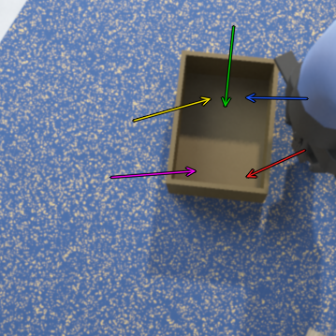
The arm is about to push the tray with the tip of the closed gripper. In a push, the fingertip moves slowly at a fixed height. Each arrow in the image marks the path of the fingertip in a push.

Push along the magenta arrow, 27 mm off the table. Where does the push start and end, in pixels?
From (111, 177) to (194, 171)

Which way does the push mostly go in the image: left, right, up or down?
right

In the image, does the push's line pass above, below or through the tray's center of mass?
Below it

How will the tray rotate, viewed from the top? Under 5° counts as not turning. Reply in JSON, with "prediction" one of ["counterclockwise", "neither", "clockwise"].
{"prediction": "counterclockwise"}
